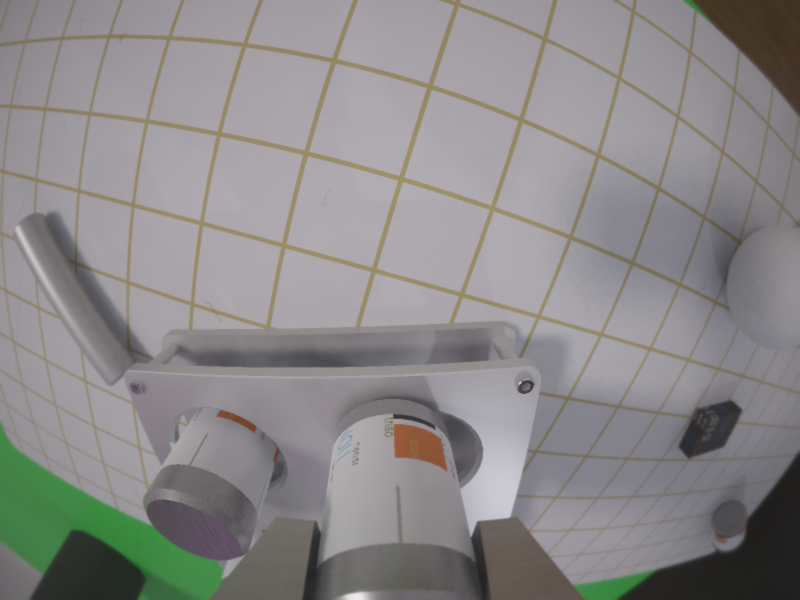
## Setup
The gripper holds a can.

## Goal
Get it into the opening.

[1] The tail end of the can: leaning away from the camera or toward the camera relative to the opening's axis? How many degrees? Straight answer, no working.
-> 0 deg
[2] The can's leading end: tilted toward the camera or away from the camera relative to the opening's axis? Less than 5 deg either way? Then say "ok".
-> ok
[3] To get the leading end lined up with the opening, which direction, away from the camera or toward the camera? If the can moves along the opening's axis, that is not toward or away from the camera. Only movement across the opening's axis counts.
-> away
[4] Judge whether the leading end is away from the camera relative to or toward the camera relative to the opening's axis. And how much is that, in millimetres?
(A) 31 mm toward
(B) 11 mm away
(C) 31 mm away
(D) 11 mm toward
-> D
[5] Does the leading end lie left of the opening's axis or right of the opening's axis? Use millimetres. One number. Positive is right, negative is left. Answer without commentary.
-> -6
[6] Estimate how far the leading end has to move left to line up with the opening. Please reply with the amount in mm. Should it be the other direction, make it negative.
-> -6
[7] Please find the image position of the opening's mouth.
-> x=415, y=462
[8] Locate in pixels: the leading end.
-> x=391, y=439
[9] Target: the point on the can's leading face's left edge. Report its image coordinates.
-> x=343, y=441
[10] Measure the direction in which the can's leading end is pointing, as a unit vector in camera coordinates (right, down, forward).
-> [-0.03, -0.32, 0.95]
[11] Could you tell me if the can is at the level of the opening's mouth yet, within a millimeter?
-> yes
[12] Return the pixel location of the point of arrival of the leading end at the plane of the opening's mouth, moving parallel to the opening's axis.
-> x=391, y=438
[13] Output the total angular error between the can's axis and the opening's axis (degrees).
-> 0 deg
